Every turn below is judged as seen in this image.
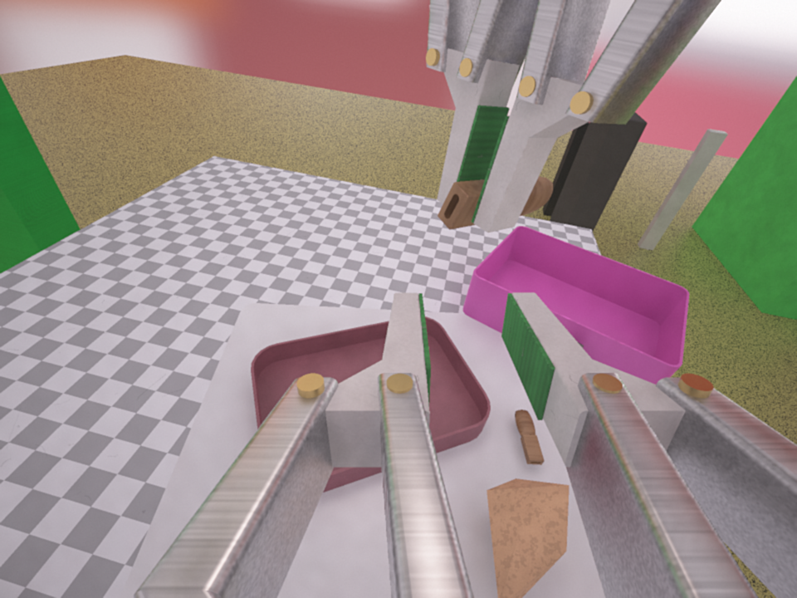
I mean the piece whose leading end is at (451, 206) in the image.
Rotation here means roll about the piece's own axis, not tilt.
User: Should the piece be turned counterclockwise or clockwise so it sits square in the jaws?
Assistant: counterclockwise
